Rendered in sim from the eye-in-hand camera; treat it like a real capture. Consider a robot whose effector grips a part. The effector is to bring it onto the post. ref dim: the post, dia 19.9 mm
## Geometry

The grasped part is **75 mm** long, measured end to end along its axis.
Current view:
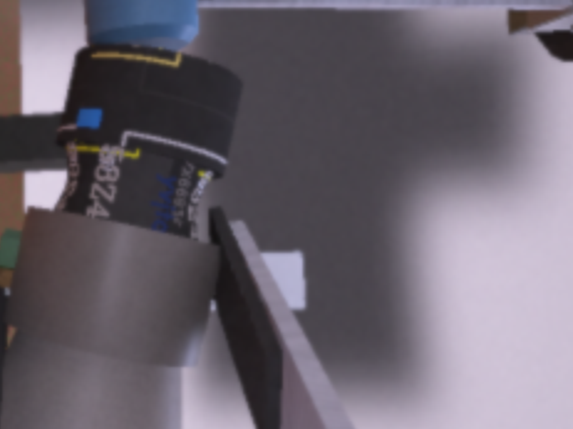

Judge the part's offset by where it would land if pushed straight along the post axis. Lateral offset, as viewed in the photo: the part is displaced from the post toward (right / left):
Right

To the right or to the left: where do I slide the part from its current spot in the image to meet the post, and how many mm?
To the left, 2 mm

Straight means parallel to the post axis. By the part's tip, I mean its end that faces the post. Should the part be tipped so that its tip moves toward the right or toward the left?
Its tip should move toward the left.

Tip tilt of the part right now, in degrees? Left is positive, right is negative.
-15°

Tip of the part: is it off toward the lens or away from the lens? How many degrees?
Away from the lens, 5°

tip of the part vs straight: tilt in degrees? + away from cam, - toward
+5°
